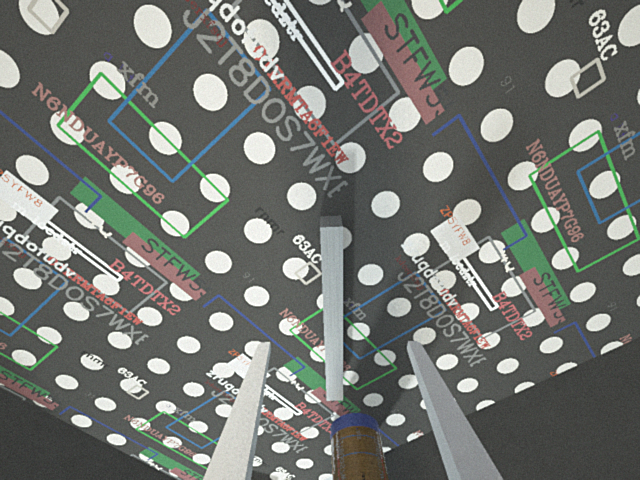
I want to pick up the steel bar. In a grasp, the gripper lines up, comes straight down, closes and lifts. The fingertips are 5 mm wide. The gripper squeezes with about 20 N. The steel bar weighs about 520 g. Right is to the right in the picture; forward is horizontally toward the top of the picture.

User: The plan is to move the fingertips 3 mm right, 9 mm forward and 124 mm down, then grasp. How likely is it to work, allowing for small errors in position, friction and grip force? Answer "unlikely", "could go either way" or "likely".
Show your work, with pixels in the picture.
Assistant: Open fingertips: [293, 213] and [370, 213]
Their height above the table: 7 mm
Way in: clear.
Between the pads: nothing. They close 3 mm to the side of it.
Answer: unlikely

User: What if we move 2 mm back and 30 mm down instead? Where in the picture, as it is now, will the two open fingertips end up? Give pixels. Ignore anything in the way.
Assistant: [278, 304] and [391, 303]

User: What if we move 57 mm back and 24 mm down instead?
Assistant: [282, 387] and [383, 386]

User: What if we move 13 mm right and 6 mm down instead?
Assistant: [300, 334] and [432, 333]

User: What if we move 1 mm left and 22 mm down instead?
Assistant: [274, 310] and [393, 310]
